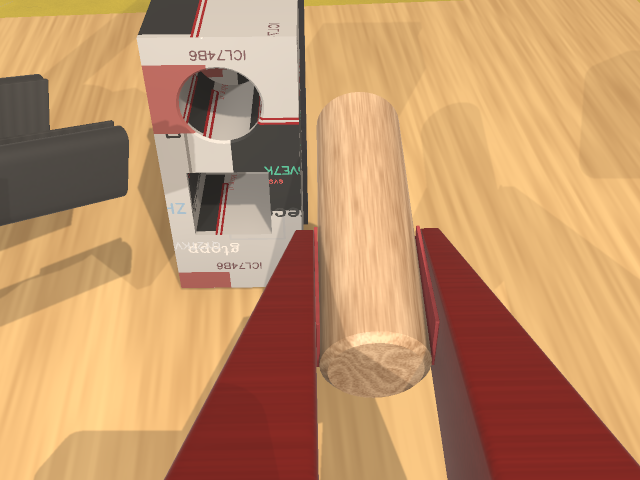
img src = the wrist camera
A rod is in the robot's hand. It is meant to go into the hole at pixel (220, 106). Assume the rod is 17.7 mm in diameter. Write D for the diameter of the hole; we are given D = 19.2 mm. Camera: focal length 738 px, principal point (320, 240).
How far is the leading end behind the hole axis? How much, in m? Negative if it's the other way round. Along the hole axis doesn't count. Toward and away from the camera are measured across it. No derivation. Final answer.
-0.005

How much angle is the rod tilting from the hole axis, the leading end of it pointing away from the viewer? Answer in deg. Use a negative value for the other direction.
-5.1

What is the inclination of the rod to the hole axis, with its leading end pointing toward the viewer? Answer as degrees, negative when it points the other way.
5.1

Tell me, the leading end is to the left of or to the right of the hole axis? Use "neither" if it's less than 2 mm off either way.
right
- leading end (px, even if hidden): (357, 122)
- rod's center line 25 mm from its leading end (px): (363, 202)
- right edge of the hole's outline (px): (261, 108)
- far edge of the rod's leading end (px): (354, 150)
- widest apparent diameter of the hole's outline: 84 px
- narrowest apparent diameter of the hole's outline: 71 px
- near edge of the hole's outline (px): (219, 69)
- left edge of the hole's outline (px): (178, 105)
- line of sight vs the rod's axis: 37.4°
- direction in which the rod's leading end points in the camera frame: [-0.01, -0.72, 0.69]
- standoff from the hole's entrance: 0.012 m
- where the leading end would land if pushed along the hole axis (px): (354, 94)
